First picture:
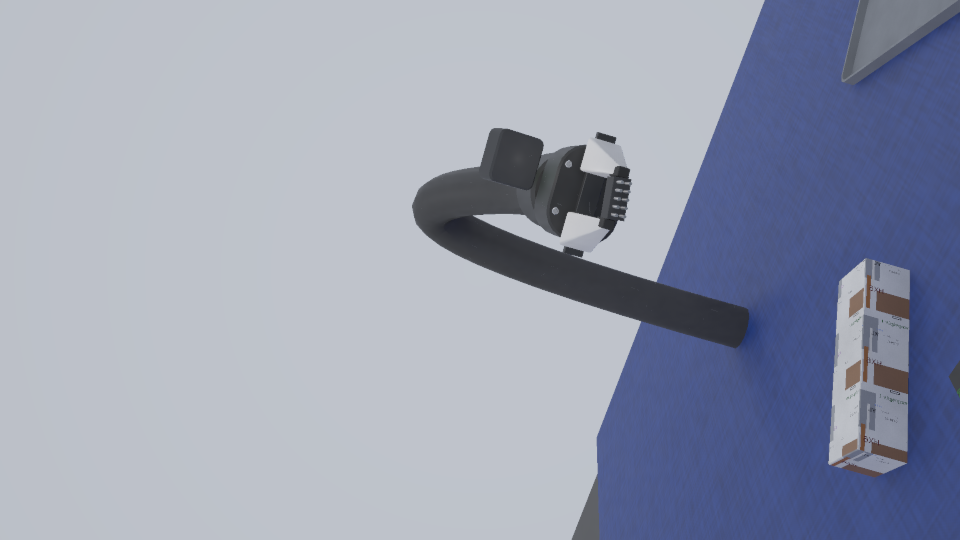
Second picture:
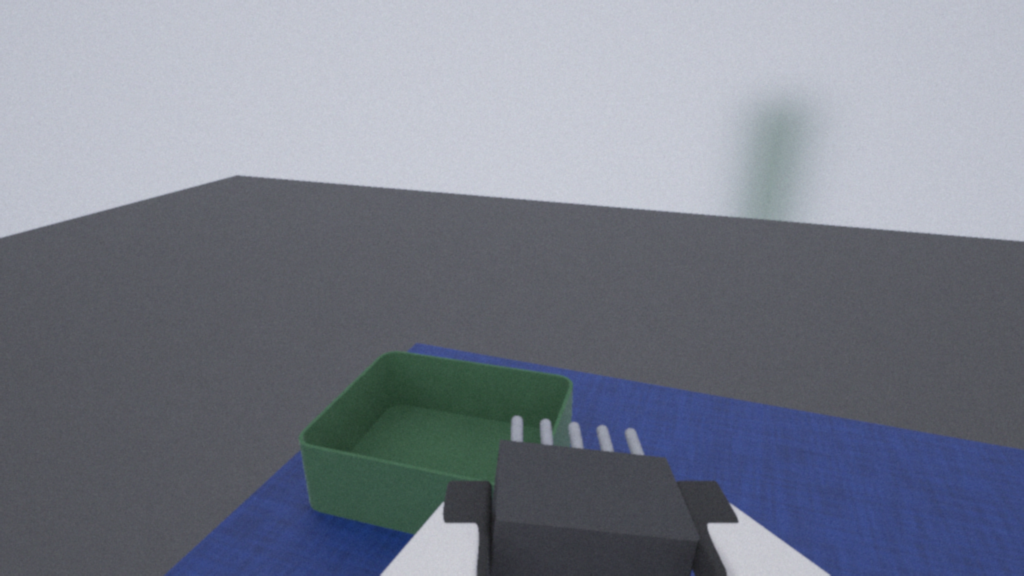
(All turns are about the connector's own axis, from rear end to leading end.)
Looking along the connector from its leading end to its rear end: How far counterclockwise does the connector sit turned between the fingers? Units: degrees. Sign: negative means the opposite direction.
6.6
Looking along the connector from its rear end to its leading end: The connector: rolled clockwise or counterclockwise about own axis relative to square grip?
Clockwise
